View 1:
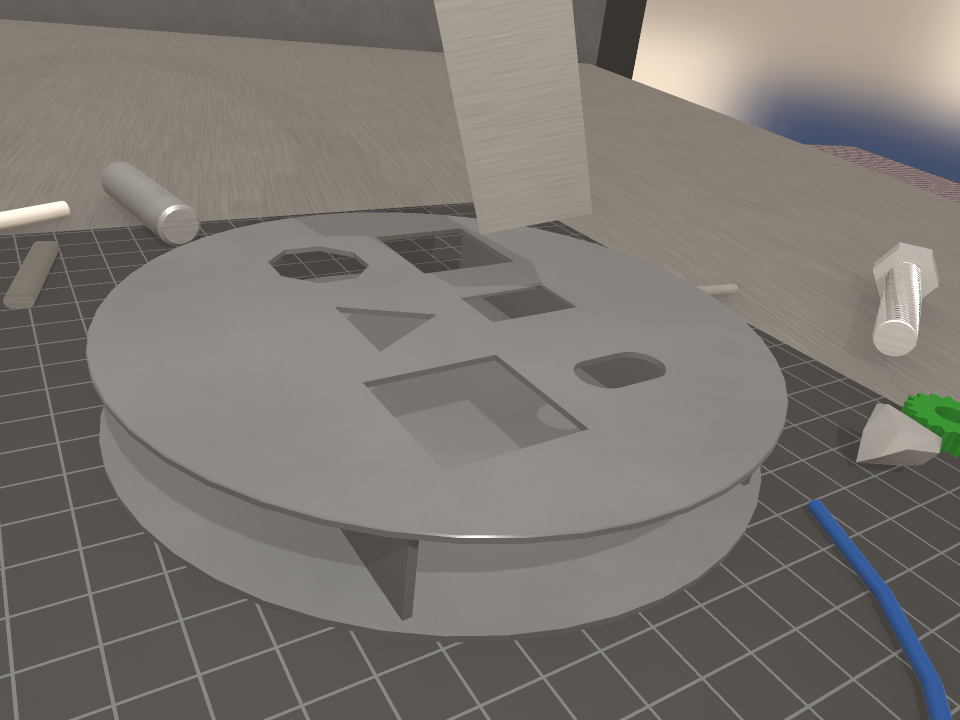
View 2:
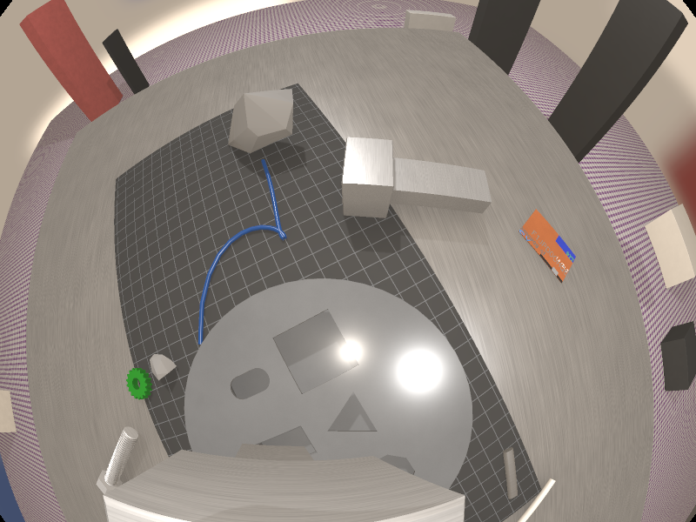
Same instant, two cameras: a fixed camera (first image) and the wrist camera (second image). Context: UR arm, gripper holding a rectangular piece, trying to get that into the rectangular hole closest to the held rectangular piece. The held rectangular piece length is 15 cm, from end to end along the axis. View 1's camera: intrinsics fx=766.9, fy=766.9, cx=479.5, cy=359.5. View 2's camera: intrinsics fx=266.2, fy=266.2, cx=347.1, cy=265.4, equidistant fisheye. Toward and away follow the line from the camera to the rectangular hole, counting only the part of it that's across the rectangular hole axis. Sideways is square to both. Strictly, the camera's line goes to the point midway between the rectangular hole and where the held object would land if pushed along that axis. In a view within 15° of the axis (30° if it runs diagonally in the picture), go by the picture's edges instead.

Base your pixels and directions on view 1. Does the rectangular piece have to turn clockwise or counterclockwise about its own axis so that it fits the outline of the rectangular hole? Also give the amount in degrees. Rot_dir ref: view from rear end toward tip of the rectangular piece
29 degrees counterclockwise
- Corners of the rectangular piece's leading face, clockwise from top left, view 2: (242, 443), (304, 446), (305, 477), (243, 475)

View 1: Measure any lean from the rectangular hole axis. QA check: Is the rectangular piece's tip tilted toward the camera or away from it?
The tip is tilted 12° away from the camera.

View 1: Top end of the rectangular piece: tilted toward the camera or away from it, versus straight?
Toward
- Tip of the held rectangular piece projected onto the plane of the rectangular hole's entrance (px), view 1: (518, 305)
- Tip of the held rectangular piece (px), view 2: (273, 461)
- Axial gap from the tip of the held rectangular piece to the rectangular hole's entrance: 40 mm
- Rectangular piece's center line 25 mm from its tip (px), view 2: (274, 472)
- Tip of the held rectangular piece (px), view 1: (532, 209)
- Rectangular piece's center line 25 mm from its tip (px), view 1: (522, 146)
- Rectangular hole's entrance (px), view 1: (520, 300)
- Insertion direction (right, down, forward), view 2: [0.01, 0.32, 0.95]
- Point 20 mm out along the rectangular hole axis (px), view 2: (279, 457)
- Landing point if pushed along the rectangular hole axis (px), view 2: (286, 443)

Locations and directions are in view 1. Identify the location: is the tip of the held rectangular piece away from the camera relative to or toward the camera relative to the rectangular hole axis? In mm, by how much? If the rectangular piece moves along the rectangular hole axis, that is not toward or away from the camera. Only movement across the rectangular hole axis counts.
5 mm toward

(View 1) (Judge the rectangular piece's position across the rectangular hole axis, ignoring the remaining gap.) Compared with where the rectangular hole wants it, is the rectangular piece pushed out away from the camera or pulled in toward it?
Pulled in

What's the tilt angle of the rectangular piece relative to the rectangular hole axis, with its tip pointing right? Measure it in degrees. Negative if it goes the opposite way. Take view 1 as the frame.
15

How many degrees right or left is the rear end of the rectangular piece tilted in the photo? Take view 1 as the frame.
15° left.
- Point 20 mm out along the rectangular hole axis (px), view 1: (526, 254)
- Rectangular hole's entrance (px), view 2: (285, 449)

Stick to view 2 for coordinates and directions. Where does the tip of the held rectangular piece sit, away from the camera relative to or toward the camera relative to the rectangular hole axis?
Toward
